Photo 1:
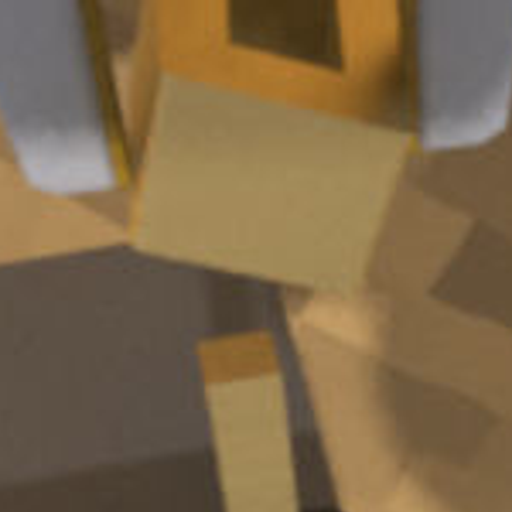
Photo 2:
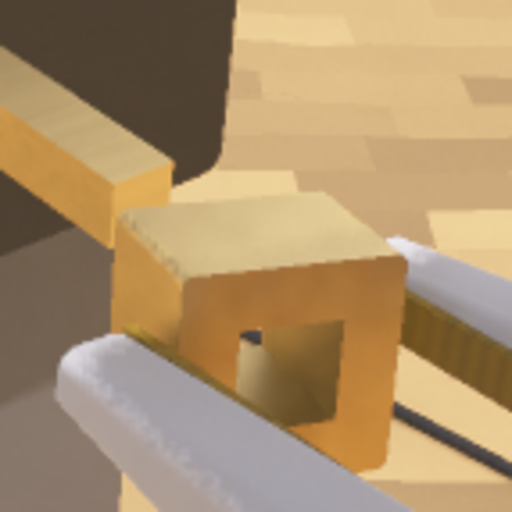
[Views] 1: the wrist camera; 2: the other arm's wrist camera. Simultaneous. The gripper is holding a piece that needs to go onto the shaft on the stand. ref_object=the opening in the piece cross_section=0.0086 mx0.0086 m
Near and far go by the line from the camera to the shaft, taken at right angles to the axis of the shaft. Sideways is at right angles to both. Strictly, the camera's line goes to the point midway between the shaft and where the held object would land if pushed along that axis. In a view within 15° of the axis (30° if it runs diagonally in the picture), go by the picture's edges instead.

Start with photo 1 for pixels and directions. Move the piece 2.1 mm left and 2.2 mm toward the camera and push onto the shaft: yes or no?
No. Swing the piece's back end 19 deg left and 10 deg away from the camera, pivoting on its leading end. Twist it 5 deg counterclockwise, as seen from its back end. Then make that move, and guide it straight on.

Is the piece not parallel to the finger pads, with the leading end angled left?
Yes
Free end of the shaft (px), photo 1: (238, 357)
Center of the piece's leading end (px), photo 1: (242, 195)
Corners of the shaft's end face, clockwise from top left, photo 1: (197, 342), (269, 330), (281, 373), (206, 386)
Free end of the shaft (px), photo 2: (141, 205)
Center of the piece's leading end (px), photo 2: (216, 303)
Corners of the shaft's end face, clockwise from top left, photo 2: (114, 184), (173, 161), (167, 224), (109, 249)
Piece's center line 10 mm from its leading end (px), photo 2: (267, 355)
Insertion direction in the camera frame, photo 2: [-0.64, -0.44, 0.62]
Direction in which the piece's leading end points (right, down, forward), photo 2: [-0.36, -0.35, 0.86]
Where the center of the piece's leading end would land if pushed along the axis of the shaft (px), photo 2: (119, 233)
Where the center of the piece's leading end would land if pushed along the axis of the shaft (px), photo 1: (260, 339)

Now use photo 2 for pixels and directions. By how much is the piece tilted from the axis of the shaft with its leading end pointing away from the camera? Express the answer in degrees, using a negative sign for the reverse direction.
+21

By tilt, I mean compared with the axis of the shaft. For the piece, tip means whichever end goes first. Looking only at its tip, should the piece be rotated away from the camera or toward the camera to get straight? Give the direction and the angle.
Toward the camera, 21°
